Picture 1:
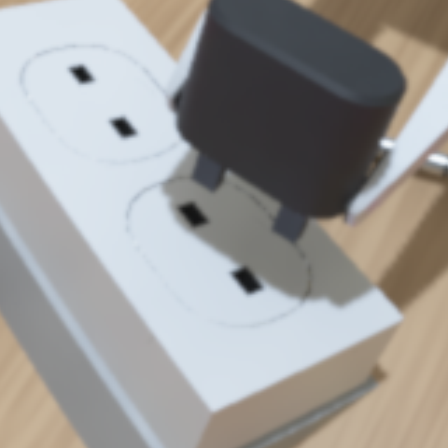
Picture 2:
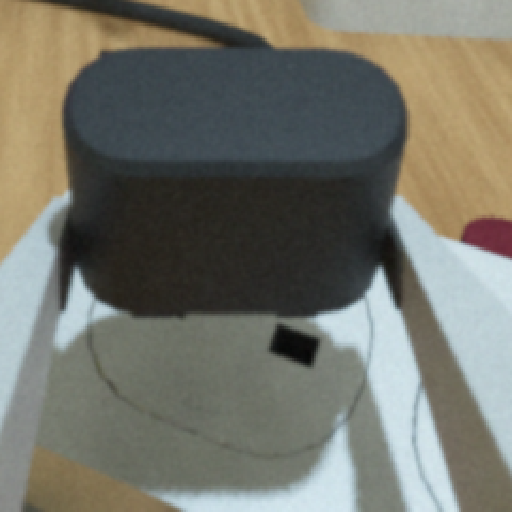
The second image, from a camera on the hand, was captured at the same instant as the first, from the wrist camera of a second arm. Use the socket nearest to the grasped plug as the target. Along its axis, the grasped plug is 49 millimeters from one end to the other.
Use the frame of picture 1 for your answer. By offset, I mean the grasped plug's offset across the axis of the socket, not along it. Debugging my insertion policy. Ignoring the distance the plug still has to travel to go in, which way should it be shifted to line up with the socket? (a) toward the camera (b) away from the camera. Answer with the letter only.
a

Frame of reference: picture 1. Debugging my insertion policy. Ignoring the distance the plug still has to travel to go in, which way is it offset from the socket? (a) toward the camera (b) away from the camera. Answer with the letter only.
b

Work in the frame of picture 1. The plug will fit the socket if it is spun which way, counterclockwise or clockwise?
clockwise

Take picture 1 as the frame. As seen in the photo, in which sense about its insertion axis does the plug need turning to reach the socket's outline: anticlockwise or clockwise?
clockwise
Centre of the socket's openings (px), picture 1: (219,246)
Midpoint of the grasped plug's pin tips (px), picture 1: (245,208)
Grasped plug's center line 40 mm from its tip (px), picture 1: (296,71)
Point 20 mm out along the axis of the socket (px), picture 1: (242,186)
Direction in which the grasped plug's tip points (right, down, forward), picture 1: [-0.28, 0.76, 0.58]
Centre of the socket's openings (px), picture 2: (230,321)
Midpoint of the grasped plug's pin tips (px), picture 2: (224,307)
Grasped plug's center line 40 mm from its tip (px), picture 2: (233,145)
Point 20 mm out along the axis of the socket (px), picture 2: (233,253)
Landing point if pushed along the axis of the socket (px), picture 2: (222,343)
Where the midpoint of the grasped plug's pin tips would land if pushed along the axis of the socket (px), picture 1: (232,241)
